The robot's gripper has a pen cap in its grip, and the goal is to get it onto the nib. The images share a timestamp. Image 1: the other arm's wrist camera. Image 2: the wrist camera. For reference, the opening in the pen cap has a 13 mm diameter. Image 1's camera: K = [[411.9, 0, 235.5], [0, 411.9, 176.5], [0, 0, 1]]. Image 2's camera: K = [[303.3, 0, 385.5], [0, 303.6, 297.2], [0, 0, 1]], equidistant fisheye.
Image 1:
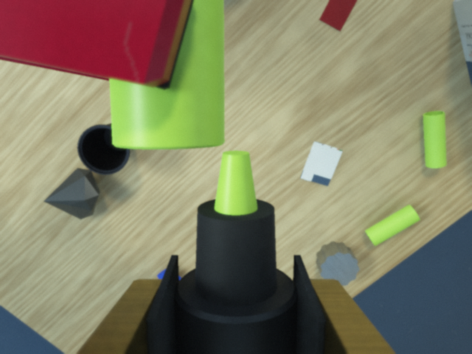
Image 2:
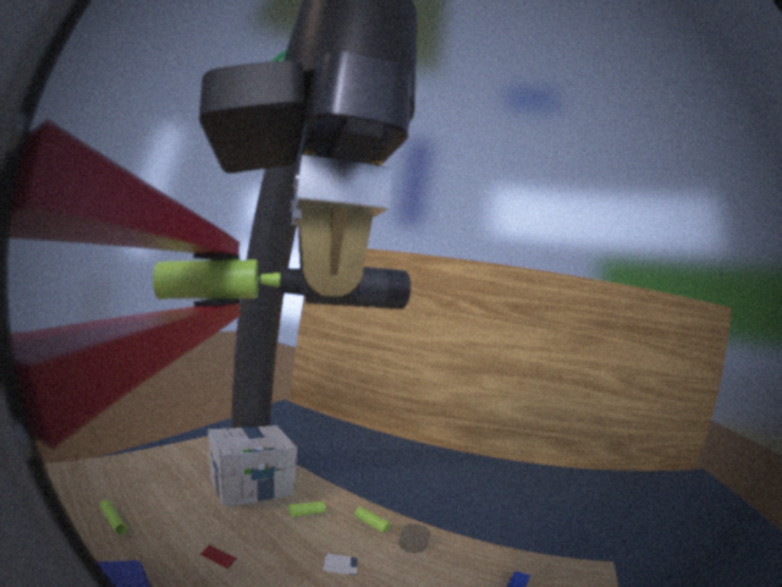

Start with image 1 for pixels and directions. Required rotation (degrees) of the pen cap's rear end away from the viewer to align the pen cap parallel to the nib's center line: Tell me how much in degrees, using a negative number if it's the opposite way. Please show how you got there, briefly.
If it were straight, the pen cap would be seen about 81° from end-on
It's seen about 86° from end-on
Its rear end leans 86 - 81 = 5° away from the viewer, so its leading end points toward the viewer
Answer: -5
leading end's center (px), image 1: (169, 144)
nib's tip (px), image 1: (236, 152)
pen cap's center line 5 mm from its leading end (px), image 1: (168, 107)
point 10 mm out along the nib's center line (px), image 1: (236, 78)
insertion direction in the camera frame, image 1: [0.00, 0.97, 0.23]
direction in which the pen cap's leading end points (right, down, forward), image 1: [0.00, 0.99, 0.16]
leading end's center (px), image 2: (256, 278)
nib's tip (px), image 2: (261, 279)
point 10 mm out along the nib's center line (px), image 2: (238, 277)
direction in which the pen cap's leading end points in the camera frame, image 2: [0.94, -0.01, 0.34]
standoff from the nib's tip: 1.1 mm
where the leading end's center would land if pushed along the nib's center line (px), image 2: (259, 279)
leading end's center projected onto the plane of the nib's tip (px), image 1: (170, 152)
